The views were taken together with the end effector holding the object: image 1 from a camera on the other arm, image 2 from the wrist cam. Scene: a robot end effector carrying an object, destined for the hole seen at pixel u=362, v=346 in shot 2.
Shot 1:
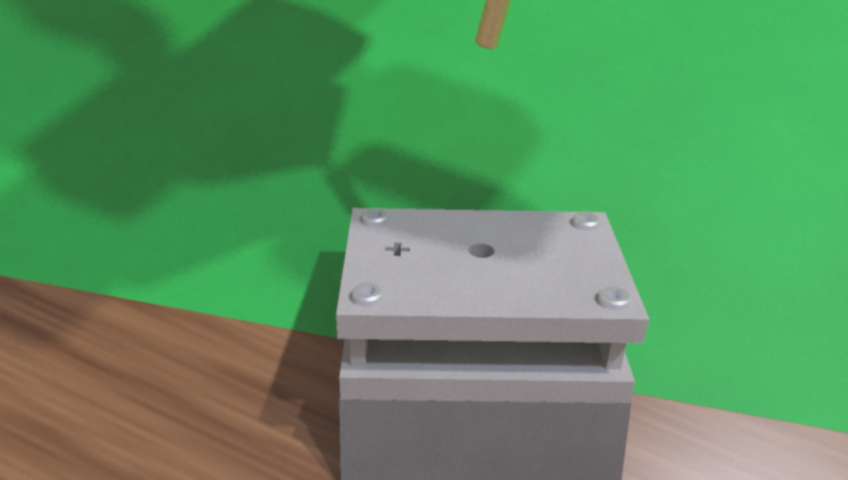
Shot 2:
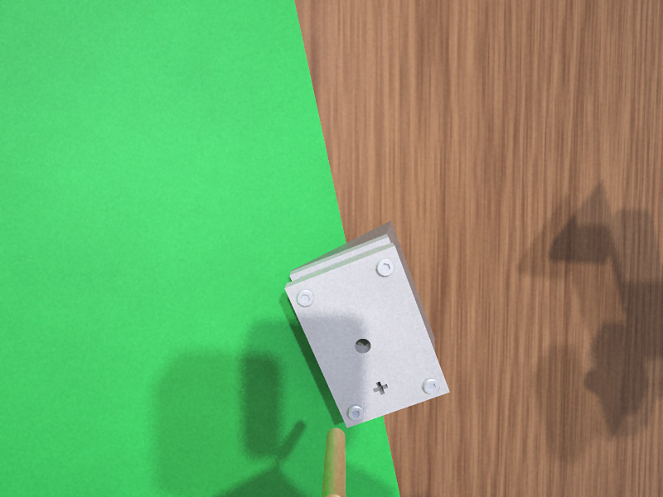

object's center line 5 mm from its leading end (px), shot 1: [492, 20]
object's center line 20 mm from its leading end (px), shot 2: [334, 482]
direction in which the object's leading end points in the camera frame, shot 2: [0.03, -0.01, 1.00]
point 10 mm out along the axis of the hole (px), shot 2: [365, 359]
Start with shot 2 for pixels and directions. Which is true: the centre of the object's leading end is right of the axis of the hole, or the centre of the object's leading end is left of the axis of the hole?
left
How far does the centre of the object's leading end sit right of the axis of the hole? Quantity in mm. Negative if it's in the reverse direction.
-10
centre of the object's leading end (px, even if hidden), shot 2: [335, 436]
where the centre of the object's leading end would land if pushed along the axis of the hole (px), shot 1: [473, 224]
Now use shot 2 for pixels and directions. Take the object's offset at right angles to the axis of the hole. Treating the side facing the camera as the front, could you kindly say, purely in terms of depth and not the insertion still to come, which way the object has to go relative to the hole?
Toward the front
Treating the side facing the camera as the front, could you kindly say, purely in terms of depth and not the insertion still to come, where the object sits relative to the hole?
Behind it
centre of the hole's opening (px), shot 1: [481, 250]
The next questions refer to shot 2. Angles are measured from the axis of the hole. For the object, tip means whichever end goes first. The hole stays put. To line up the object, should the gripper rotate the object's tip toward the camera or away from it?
Rotate the tip 12° toward the camera.
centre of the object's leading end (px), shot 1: [485, 45]
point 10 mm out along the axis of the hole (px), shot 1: [484, 209]
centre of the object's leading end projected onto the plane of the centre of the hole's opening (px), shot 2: [335, 358]
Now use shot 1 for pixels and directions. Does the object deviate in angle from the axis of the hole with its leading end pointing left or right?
left
